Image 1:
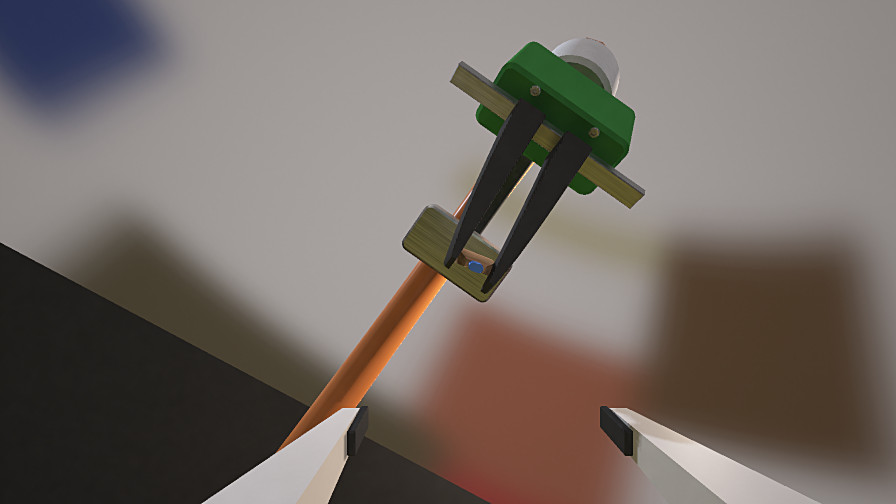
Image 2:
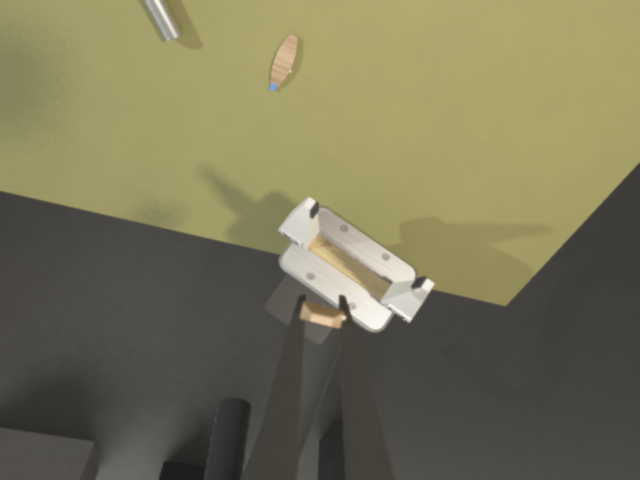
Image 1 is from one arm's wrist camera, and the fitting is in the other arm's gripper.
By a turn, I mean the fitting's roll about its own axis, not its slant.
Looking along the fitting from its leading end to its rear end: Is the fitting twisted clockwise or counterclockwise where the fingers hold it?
counterclockwise
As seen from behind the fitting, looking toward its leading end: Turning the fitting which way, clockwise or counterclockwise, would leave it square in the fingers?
counterclockwise
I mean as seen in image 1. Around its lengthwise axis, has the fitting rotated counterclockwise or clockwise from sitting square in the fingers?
counterclockwise
